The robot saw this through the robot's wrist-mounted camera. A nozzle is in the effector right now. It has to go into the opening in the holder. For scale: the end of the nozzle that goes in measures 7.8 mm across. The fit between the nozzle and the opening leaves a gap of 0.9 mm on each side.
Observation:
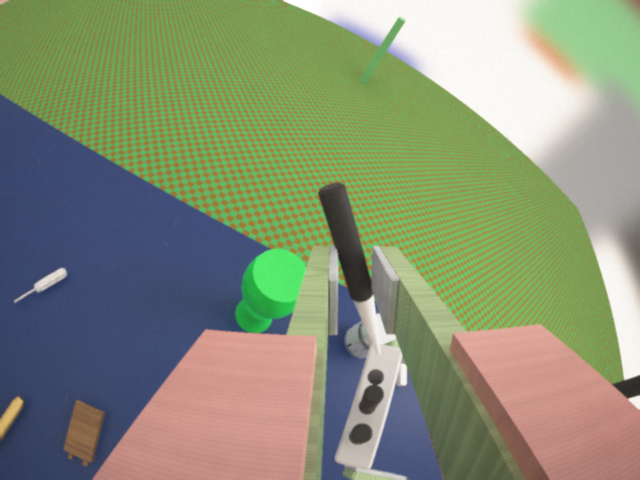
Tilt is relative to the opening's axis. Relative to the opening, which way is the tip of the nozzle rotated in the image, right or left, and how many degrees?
Right, 14 degrees

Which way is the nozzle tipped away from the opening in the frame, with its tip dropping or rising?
dropping

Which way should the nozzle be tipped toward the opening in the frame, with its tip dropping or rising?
rising

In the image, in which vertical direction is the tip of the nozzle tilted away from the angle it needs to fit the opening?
Down

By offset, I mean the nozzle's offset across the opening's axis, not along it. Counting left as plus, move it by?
-4 mm

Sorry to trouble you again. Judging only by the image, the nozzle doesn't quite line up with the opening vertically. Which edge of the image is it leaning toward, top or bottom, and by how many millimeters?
Bottom, 1 mm

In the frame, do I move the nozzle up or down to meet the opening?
up

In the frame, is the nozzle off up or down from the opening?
down
